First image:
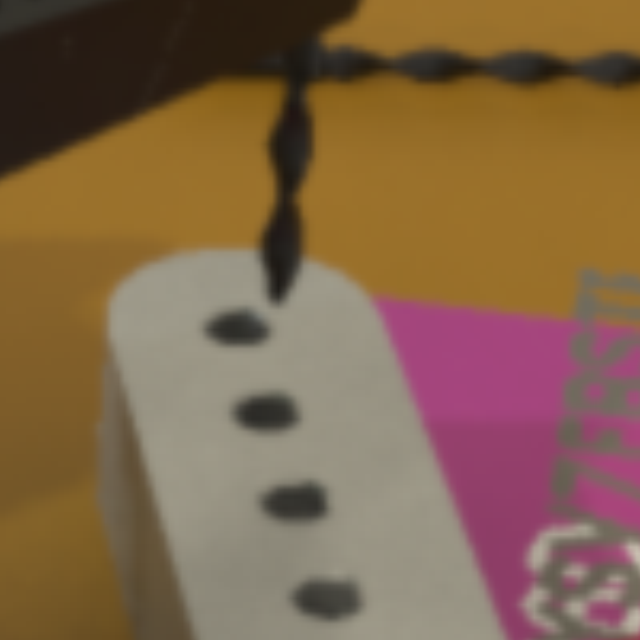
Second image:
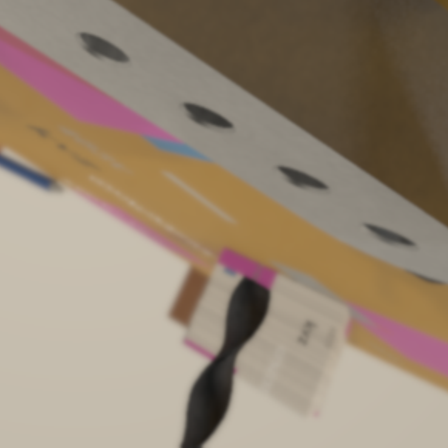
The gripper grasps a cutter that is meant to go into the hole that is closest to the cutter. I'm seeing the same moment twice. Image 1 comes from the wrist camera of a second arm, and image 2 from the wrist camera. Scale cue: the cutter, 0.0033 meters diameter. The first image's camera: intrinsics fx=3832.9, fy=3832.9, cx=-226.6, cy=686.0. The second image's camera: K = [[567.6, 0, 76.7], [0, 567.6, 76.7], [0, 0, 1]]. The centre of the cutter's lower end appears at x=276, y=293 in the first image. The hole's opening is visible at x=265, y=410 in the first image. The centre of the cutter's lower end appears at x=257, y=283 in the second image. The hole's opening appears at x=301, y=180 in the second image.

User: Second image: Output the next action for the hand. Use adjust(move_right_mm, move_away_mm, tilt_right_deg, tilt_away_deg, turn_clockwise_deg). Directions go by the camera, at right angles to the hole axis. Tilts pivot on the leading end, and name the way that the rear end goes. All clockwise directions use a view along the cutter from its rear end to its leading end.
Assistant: adjust(0.0, -0.1, 0, 0, 0)
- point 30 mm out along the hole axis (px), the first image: x=298, y=45
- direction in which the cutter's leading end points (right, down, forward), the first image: [0.00, 0.78, 0.62]
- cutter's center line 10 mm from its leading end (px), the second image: x=210, y=396
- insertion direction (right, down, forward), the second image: [0.47, -0.84, 0.25]
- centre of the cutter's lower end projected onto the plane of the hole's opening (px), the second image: x=301, y=180
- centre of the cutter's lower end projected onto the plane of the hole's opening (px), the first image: x=266, y=410
